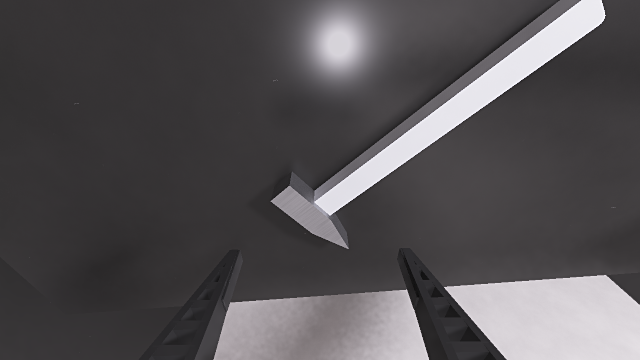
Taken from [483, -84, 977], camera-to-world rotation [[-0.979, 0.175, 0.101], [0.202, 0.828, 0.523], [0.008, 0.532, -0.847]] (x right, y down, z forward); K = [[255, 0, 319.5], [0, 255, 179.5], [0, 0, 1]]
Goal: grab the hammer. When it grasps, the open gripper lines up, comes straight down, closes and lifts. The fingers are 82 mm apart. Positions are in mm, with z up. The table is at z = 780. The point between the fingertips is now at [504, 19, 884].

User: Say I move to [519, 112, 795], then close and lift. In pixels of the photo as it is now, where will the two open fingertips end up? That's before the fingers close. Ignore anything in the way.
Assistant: [282, 250] and [363, 249]

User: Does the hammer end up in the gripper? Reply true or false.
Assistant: false

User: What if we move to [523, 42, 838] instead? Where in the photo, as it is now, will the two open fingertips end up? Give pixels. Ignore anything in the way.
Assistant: [244, 231] and [355, 230]

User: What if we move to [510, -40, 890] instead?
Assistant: [169, 167] and [380, 164]
